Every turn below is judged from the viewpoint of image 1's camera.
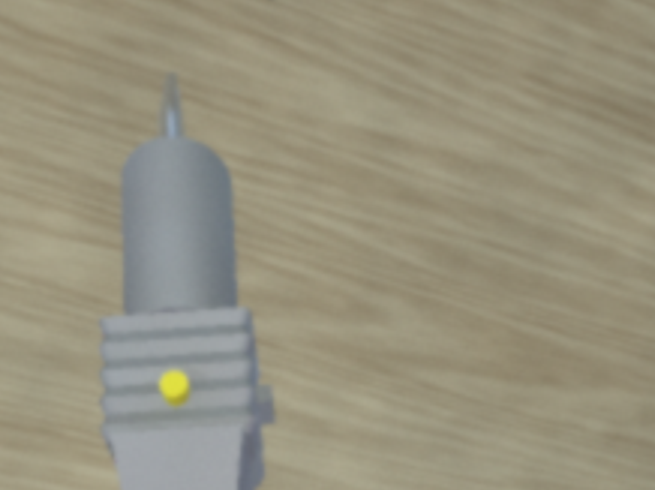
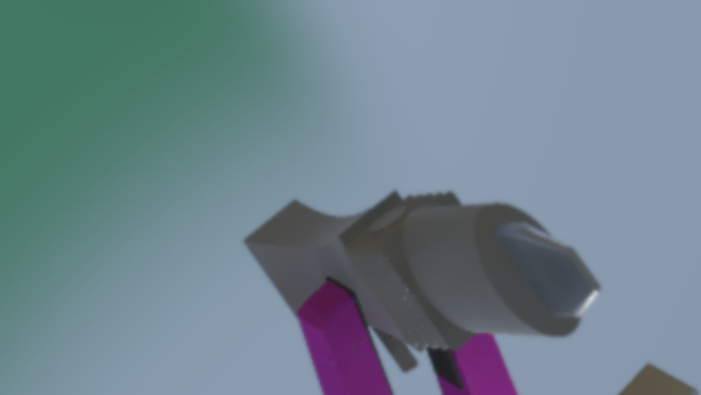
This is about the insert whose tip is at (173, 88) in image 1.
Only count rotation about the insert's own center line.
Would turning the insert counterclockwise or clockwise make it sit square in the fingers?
clockwise
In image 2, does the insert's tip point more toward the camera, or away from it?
toward
